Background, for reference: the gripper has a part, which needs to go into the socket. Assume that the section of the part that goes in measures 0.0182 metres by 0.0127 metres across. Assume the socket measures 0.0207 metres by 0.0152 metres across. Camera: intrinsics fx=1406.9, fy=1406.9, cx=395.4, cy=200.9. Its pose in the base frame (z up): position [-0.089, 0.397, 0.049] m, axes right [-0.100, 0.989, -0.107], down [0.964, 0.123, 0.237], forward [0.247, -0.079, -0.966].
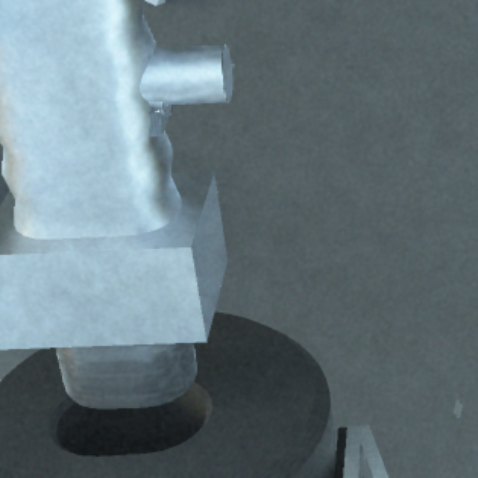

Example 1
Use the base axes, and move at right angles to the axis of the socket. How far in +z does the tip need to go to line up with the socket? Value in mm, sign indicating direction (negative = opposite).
1.7
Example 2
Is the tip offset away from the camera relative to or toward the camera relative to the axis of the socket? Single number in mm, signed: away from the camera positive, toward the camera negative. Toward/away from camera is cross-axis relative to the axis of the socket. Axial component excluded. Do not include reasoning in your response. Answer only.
1.5
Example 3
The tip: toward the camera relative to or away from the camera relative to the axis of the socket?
Away
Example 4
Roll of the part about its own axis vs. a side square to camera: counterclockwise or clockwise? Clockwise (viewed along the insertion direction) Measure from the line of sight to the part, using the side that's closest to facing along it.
Clockwise
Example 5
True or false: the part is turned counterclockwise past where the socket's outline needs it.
False
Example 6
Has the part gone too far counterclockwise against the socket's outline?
No
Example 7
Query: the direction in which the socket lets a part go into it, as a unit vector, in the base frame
[0.95, 0.14, -0.28]
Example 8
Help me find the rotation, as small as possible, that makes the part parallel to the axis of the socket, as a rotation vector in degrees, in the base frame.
[0, 0, 0]
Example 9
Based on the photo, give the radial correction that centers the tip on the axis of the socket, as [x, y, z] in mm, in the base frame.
[0.6, -0.4, 1.7]
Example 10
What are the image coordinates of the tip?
[132, 380]
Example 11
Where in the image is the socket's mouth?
[130, 414]
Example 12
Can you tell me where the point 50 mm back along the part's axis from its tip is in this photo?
[64, 43]
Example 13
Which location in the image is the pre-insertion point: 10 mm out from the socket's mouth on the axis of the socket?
[118, 355]
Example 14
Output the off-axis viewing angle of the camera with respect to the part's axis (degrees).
55°
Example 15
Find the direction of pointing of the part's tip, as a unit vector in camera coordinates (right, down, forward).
[0.07, 0.87, 0.49]
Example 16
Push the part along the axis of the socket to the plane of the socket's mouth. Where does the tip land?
[137, 406]
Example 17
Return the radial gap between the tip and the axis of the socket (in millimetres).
1.8 mm
